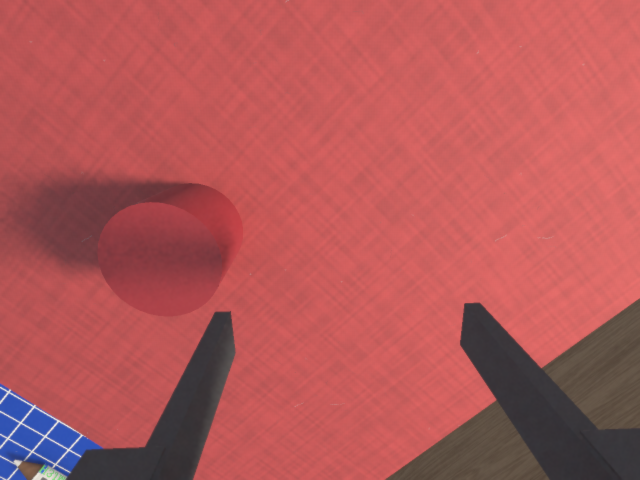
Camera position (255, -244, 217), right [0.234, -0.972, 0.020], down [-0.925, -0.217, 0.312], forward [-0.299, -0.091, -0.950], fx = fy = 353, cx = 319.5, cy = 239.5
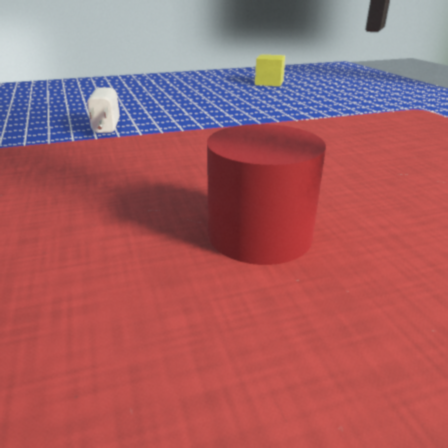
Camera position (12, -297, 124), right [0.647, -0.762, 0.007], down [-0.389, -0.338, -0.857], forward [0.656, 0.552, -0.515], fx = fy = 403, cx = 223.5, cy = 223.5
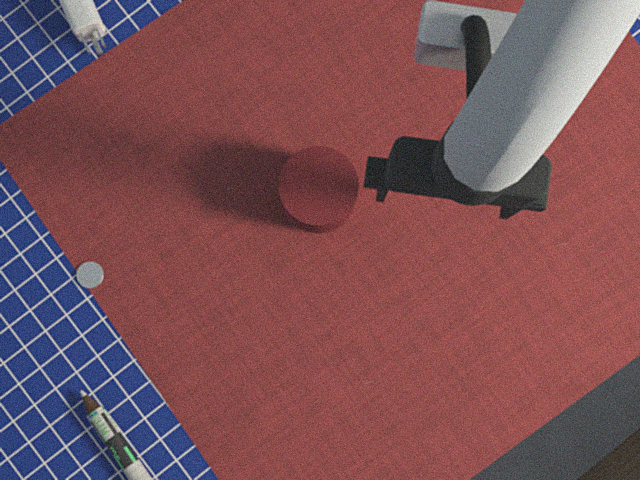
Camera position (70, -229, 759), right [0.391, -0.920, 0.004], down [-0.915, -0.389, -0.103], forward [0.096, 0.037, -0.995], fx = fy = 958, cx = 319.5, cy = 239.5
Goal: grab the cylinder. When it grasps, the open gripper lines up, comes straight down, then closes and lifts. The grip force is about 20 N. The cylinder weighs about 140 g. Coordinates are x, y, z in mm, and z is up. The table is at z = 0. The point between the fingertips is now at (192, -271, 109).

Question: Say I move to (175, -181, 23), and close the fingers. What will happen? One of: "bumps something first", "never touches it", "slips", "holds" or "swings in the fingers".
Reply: holds

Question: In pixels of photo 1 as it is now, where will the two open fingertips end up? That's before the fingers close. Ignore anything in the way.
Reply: (103, 243) and (243, 238)

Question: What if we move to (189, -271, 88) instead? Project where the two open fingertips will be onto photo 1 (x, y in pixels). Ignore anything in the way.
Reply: (243, 310) and (438, 303)

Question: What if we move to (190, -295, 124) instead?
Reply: (298, 379) and (549, 369)

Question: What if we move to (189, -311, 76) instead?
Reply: (336, 313) and (511, 307)

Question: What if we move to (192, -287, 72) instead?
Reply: (284, 292) and (460, 286)

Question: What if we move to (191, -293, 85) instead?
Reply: (296, 311) and (485, 305)

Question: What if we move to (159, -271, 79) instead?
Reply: (236, 355) and (409, 349)

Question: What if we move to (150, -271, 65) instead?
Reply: (238, 353) and (396, 347)

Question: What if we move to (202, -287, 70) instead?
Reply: (291, 271) and (467, 265)
